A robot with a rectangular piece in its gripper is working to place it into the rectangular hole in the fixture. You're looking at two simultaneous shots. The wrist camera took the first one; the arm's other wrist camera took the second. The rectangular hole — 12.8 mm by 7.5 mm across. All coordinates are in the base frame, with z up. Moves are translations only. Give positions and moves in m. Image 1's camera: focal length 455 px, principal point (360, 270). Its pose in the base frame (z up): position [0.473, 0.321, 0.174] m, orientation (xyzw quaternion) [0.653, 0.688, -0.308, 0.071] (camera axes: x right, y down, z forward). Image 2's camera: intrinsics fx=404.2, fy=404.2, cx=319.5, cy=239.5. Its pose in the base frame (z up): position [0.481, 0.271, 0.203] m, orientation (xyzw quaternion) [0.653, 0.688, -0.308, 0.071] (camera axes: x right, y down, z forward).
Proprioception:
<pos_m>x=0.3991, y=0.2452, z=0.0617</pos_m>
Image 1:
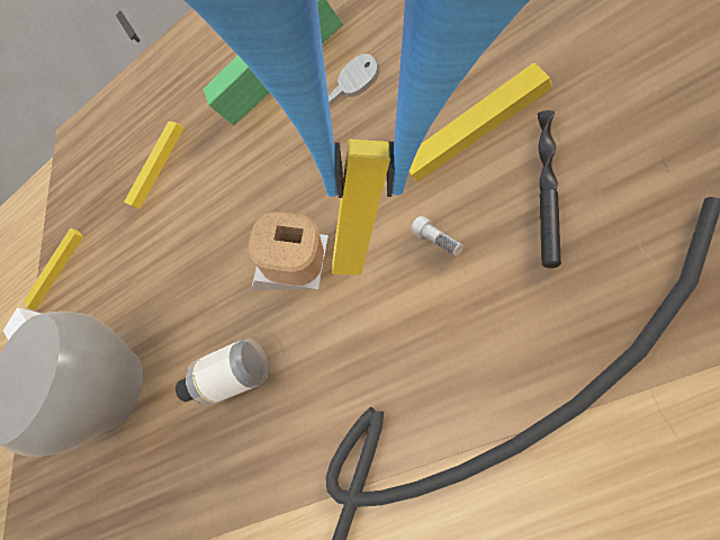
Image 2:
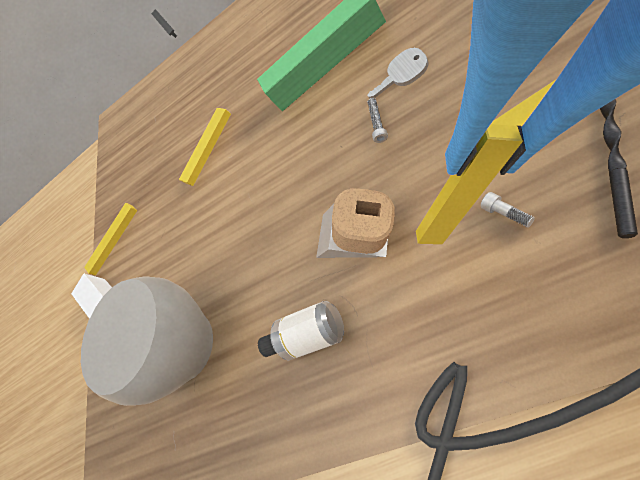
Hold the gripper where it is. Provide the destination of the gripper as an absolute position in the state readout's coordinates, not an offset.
x=0.3991, y=0.2452, z=0.0617
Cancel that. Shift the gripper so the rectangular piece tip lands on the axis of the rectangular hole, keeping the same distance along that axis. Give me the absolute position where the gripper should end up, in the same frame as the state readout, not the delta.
x=0.3835, y=0.2192, z=0.0763
